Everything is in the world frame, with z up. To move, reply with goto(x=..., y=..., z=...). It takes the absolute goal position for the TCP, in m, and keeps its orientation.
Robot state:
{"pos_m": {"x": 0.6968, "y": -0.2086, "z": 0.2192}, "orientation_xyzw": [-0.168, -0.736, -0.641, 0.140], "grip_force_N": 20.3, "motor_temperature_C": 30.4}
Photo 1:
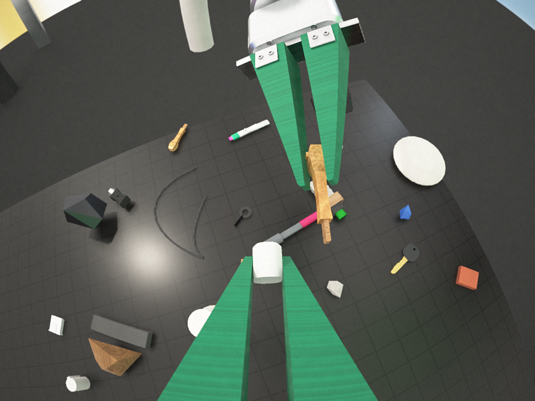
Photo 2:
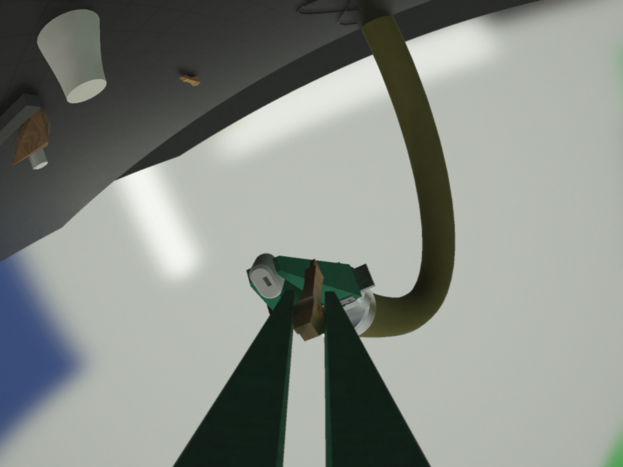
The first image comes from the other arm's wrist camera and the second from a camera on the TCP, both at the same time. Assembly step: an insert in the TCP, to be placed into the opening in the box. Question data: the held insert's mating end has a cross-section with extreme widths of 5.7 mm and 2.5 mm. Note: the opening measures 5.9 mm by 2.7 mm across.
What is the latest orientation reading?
[-0.168, -0.736, -0.641, 0.140]
